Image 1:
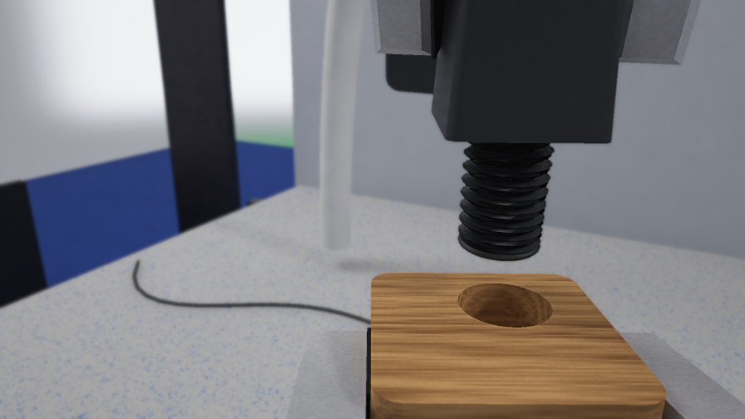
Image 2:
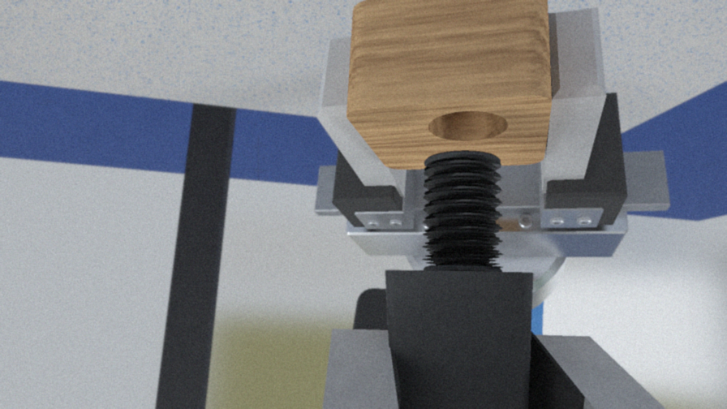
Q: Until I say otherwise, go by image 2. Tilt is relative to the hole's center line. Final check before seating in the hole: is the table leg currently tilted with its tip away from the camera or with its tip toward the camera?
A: It is tilted with its tip 3.8° toward the camera.

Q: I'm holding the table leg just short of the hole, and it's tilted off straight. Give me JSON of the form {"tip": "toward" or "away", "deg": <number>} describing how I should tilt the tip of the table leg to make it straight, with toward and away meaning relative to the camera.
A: {"tip": "away", "deg": 3.8}

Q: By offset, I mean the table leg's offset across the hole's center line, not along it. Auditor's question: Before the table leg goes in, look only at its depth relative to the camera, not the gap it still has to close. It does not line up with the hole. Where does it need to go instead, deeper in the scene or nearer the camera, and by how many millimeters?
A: Deeper in the scene, 5.8 mm

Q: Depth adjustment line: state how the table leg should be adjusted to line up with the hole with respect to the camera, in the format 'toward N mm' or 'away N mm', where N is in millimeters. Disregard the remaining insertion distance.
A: away 5.8 mm

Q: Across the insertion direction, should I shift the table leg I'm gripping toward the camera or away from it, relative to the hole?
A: I should shift it away from the camera.

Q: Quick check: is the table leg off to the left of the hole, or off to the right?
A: It's off to the left.

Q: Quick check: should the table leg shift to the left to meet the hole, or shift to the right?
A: It should shift to the right.

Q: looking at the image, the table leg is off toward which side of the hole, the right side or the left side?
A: the left side
